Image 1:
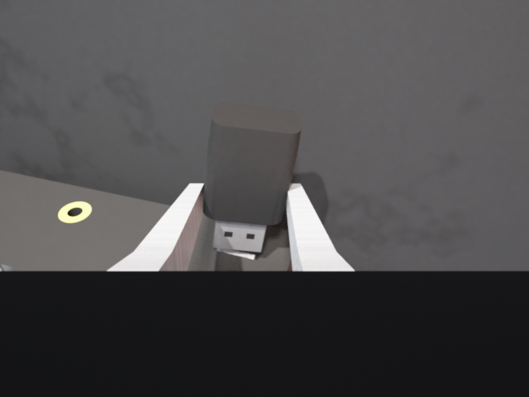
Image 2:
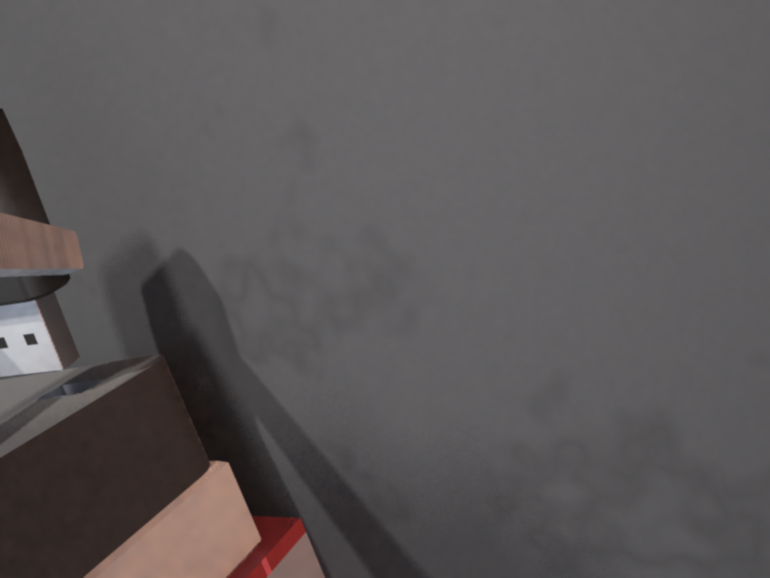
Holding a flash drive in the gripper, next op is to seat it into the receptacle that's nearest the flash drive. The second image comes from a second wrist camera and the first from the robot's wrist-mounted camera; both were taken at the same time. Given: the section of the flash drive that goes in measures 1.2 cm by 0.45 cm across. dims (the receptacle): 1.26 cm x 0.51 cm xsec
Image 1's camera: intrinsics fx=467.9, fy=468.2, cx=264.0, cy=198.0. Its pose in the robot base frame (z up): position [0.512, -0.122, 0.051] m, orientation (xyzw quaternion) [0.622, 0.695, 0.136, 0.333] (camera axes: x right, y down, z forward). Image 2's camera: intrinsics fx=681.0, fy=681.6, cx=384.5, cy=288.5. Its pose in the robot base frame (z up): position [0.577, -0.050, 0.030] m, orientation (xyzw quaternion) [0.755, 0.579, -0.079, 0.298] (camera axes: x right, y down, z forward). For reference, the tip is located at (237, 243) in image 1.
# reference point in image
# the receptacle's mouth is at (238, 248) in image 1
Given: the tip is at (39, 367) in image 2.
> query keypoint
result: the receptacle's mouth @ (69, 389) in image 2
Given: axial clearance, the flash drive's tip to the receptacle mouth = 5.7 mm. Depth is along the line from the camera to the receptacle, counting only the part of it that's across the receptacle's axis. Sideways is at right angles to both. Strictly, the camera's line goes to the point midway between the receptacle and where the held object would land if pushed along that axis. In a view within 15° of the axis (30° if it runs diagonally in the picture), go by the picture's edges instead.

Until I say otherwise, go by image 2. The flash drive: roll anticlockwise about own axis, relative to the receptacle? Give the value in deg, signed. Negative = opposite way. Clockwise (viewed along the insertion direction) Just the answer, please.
17
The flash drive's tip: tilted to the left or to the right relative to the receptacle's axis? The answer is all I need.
Left
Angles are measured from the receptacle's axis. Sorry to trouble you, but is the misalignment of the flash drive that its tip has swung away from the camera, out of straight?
Yes
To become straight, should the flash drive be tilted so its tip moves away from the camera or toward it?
It should be tilted so its tip moves toward the camera.
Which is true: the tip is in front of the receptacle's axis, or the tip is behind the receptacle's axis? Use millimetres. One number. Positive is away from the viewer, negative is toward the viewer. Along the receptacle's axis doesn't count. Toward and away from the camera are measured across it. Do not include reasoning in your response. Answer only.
-3
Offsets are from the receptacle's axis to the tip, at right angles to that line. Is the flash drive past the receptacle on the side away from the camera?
No
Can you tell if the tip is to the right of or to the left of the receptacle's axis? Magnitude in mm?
Left, 3 mm
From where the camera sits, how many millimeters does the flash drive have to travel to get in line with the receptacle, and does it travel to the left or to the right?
3 mm, to the right
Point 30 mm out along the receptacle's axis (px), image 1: (233, 153)
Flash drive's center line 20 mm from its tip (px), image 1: (246, 184)
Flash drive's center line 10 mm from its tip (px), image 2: (14, 308)
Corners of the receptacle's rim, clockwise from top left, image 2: (34, 400), (61, 385), (105, 378), (79, 394)
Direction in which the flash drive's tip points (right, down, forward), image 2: [0.20, 0.92, 0.33]
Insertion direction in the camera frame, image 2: [0.32, 0.92, 0.22]
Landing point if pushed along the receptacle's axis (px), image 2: (55, 400)
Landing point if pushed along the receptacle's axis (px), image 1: (238, 259)
